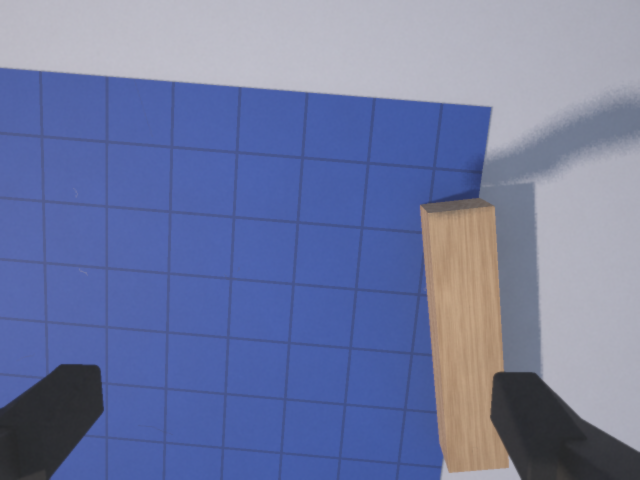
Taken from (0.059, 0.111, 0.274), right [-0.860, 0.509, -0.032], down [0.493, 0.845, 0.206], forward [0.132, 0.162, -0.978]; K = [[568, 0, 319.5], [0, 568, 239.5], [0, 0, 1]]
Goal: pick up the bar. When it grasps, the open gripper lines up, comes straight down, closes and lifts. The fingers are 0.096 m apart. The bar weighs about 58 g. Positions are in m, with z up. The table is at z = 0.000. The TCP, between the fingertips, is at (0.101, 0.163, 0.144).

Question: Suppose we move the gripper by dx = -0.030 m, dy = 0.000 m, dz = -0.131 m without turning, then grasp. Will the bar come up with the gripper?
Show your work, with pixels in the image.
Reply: Open fingertips: (268, 229) and (475, 231)
Their height above the table: 0.013 m
Way in: a finger hits the bar at (495, 223).
Answer: No.

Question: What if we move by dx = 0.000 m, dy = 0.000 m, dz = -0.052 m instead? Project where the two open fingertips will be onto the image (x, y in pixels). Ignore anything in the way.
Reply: (165, 318) and (450, 322)

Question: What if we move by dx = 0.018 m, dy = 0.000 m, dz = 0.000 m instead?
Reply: (44, 422) and (424, 430)

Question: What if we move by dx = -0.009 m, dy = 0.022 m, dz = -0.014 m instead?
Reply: (195, 414) and (543, 421)
